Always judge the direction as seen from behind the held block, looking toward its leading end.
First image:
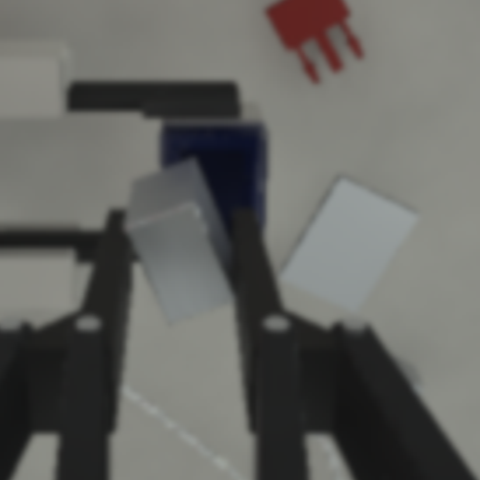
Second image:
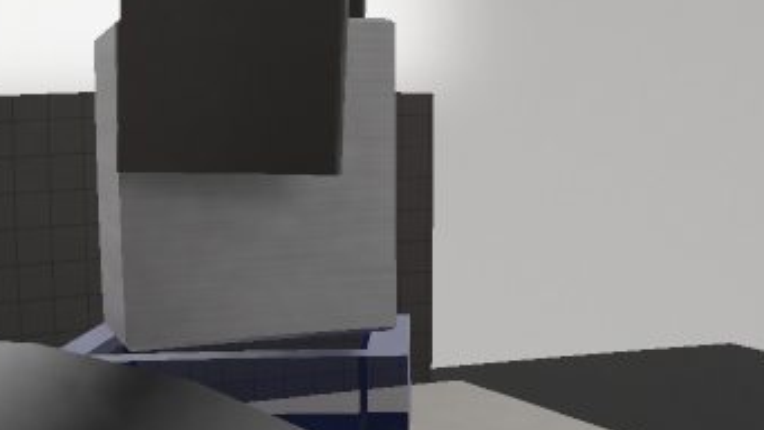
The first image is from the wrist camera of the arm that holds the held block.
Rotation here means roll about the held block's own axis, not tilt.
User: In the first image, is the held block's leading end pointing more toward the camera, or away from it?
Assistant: away

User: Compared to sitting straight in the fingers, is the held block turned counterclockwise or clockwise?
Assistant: counterclockwise
